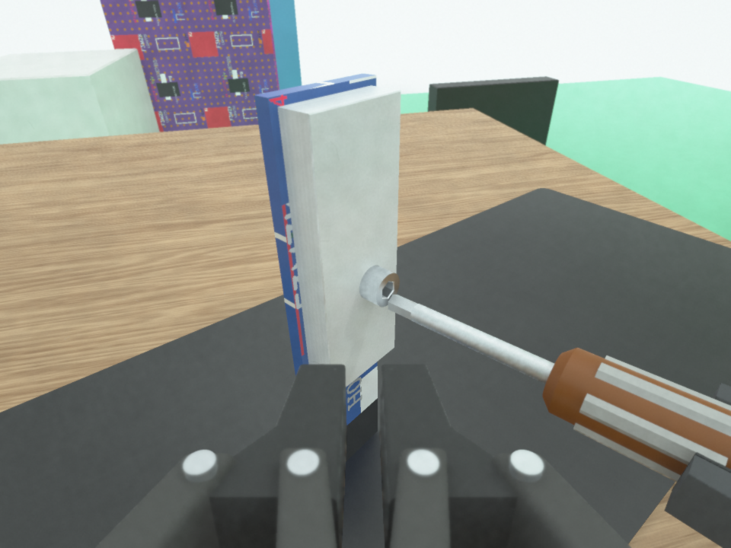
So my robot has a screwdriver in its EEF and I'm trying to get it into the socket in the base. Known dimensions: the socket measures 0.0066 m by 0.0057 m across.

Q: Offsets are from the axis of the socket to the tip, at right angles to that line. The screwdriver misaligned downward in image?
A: Yes
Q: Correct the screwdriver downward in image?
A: No
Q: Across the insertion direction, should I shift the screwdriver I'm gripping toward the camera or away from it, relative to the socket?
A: I should shift it toward the camera.
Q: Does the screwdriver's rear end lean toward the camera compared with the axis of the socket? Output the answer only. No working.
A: no
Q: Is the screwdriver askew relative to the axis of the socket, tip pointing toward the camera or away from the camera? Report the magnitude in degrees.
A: toward, 2°
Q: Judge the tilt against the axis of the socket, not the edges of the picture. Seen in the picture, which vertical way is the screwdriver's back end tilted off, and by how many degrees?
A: Up, 2°
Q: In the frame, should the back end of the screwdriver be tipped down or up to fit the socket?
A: down
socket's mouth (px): [388, 290]
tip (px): [391, 301]
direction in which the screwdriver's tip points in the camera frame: [-0.77, -0.34, 0.54]
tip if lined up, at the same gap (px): [388, 290]
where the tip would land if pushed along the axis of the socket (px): [391, 301]
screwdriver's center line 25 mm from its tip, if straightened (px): [453, 332]
